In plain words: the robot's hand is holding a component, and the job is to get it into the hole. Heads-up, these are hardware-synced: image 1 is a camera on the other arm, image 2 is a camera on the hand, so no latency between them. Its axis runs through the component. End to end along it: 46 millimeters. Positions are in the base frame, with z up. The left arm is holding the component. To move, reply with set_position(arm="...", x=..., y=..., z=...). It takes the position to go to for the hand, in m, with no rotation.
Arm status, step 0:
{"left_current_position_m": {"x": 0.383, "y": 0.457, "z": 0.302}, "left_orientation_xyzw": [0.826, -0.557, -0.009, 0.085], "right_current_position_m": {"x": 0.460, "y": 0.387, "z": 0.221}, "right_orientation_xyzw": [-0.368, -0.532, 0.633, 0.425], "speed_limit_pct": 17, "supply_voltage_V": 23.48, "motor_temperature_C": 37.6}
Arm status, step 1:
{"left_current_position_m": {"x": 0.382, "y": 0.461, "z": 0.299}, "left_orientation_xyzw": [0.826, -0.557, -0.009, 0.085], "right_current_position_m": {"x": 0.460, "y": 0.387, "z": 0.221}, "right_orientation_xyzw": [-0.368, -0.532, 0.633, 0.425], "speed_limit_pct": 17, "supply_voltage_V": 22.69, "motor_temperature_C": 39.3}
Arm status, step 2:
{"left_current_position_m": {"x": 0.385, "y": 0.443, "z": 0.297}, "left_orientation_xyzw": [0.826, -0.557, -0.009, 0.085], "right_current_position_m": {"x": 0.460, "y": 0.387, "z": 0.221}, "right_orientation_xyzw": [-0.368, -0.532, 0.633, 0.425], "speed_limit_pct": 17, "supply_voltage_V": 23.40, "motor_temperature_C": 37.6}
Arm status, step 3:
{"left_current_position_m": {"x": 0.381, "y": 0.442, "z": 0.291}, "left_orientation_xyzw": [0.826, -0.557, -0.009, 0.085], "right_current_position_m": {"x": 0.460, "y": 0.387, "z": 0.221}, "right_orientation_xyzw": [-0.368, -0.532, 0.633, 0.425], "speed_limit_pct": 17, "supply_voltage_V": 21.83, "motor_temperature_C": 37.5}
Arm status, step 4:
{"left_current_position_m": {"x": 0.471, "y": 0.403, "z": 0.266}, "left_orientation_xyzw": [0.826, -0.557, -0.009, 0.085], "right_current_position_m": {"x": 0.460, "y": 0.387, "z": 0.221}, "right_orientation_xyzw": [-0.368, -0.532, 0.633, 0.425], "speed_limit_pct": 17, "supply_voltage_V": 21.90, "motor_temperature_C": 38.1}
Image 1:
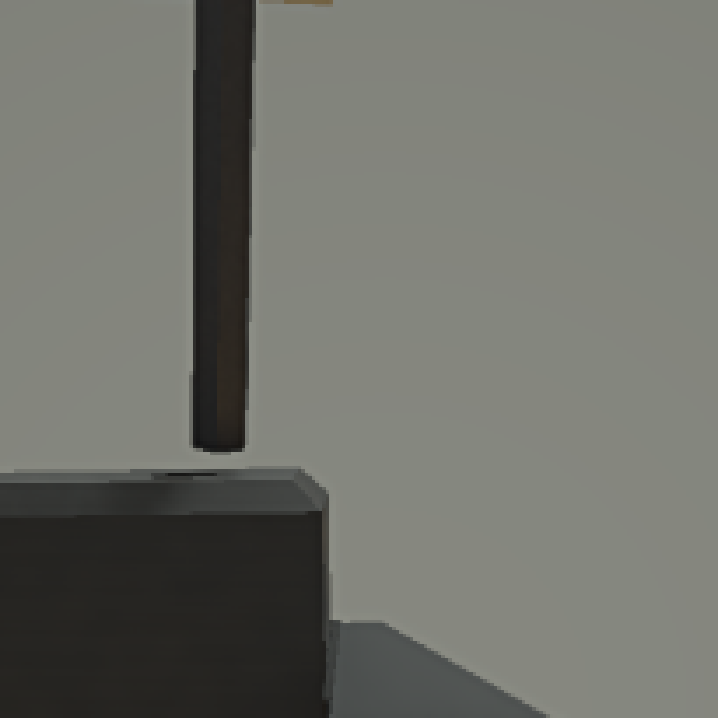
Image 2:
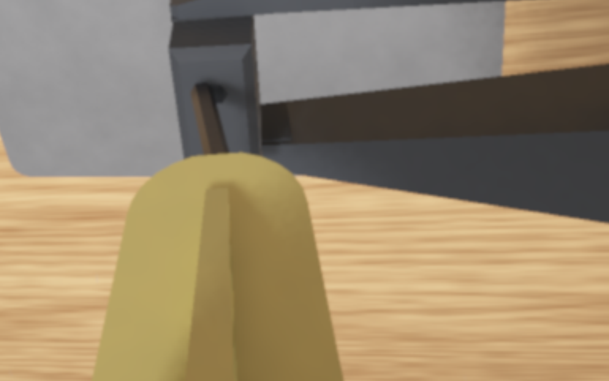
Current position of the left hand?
{"x": 0.471, "y": 0.403, "z": 0.266}

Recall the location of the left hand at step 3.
{"x": 0.381, "y": 0.442, "z": 0.291}

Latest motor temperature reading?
38.1 C

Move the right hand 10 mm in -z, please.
set_position(arm="right", x=0.460, y=0.387, z=0.211)
